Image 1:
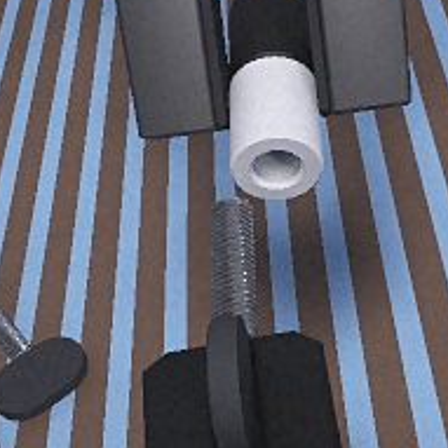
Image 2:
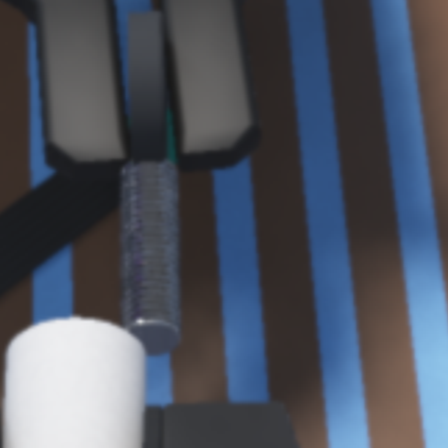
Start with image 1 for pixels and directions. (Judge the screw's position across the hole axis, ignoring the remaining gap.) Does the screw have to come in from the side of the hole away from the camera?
Yes
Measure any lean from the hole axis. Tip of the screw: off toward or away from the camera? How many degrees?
Toward, 4.6°
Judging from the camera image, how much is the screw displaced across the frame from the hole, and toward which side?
5.4 mm toward the left
